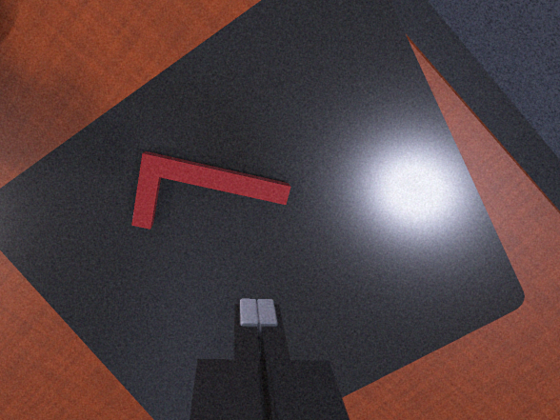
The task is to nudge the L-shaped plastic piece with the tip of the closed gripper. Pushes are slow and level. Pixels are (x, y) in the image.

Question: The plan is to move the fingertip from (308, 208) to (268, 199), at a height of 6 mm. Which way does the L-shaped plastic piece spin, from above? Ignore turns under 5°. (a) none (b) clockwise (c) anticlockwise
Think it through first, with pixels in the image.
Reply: In the image, it goes mostly left.
The center of mass is at (197, 184).
The push's line passes through the center of mass.
Pushing left, through the center of mass, slides it with almost no turn.
Answer: a
